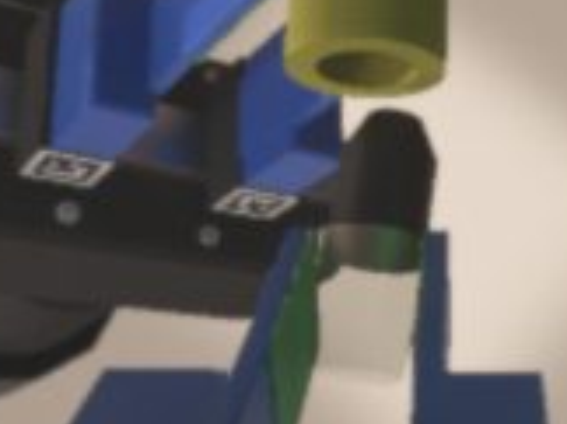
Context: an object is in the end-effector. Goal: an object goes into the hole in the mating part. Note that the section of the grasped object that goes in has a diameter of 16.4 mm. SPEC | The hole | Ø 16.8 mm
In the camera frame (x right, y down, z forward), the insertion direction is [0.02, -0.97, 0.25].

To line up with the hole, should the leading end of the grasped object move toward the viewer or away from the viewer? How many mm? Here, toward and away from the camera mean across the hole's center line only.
toward, 4 mm
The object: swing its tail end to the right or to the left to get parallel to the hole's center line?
right
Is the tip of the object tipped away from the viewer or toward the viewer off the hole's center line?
away
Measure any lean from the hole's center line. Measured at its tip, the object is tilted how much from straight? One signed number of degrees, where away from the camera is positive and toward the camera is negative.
+3°
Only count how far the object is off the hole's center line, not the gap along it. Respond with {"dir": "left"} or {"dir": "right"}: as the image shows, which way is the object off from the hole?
{"dir": "right"}
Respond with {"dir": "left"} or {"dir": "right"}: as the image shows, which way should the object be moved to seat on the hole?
{"dir": "left"}
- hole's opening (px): (366, 70)
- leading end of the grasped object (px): (395, 119)
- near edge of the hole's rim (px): (366, 50)
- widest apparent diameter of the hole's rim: 101 px
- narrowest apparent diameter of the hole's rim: 38 px
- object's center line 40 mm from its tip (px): (360, 354)
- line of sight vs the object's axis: 68°
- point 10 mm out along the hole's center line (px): (363, 127)
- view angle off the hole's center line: 68°
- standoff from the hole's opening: 7 mm
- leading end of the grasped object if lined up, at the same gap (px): (364, 110)
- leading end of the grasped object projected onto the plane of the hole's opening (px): (396, 79)
